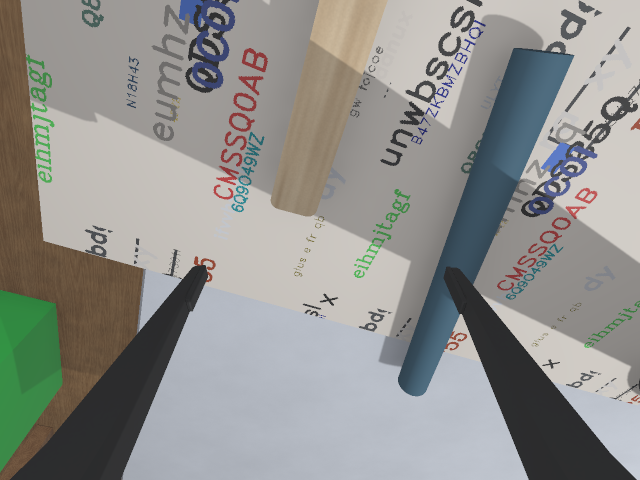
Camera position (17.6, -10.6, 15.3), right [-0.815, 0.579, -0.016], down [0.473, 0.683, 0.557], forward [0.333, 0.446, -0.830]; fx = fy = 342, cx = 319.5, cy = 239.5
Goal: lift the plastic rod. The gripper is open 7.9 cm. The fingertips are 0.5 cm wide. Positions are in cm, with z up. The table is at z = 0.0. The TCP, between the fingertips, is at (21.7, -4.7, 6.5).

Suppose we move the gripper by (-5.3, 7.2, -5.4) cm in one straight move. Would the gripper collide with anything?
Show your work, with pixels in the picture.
Path of the gripper's tip: (325, 271) to (493, 247)
Height above the table: 6.5 cm to 1.0 cm
Nothing is in the way.
Answer: No.

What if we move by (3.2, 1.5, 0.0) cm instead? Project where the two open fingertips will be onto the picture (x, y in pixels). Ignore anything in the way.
(176, 331) and (382, 333)

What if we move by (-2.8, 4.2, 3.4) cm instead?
(352, 400) and (639, 404)

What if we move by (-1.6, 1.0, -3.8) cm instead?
(276, 213) and (463, 214)

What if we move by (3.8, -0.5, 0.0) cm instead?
(124, 307) and (341, 309)
